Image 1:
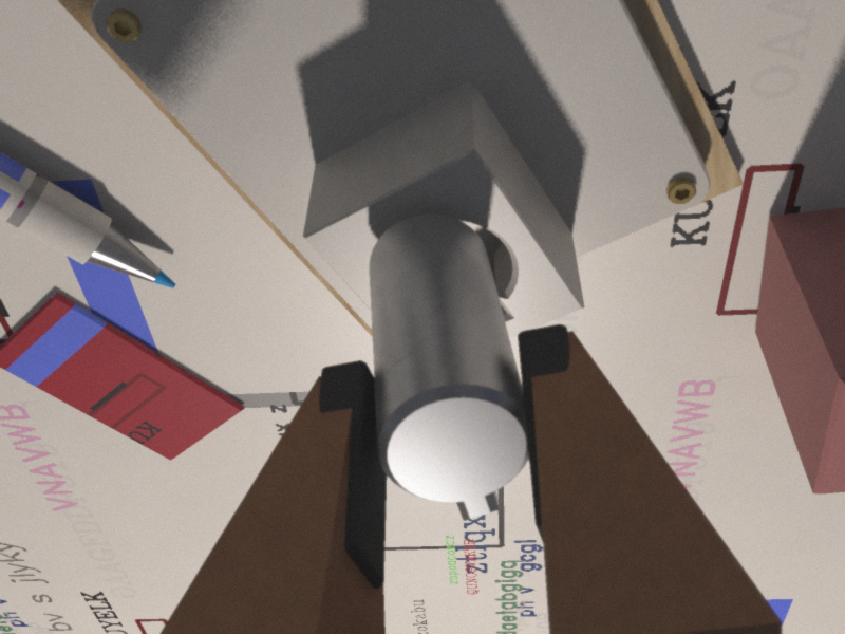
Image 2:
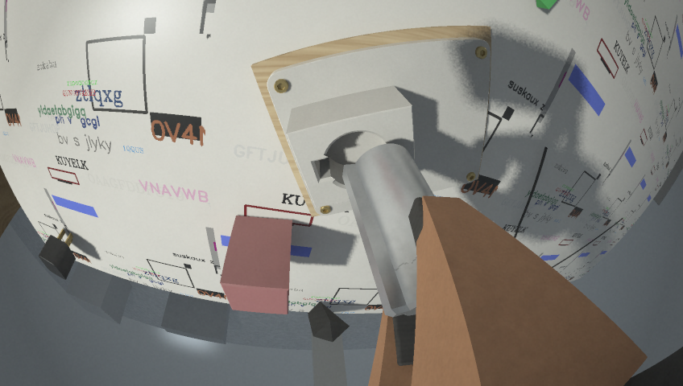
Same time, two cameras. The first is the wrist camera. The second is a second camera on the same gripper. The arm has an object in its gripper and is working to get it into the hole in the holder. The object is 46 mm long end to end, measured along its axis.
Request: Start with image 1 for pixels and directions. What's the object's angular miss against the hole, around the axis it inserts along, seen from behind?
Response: 16 degrees clockwise
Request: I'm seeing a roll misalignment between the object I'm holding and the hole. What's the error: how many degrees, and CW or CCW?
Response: 16° CW
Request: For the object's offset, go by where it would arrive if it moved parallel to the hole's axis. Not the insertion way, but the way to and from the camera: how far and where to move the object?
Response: 6.0 mm farther from the camera
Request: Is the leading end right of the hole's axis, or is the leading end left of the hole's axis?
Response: left
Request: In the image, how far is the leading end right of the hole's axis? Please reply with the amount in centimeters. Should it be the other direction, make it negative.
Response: -0.35
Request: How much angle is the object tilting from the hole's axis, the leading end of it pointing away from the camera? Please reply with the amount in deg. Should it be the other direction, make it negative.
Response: 10
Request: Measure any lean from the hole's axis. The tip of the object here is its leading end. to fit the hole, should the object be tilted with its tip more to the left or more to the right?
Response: right
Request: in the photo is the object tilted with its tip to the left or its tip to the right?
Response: left
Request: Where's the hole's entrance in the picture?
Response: (448, 274)
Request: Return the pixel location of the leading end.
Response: (428, 263)
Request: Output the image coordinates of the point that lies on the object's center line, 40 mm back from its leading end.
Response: (452, 419)
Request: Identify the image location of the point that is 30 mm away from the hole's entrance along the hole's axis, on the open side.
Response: (449, 405)
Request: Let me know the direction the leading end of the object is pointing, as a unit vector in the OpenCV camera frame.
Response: [-0.07, -0.55, 0.83]
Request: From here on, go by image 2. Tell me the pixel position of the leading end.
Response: (381, 165)
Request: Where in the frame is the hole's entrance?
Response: (358, 162)
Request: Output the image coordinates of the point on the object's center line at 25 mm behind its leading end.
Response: (410, 228)
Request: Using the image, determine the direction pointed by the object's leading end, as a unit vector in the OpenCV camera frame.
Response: [-0.22, -0.74, 0.63]
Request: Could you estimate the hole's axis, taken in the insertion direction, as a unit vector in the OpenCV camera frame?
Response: [-0.09, -0.66, 0.75]
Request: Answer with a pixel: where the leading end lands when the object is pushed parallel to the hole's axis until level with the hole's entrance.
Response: (378, 158)
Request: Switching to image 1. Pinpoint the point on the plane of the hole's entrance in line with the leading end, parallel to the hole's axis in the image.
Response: (428, 248)
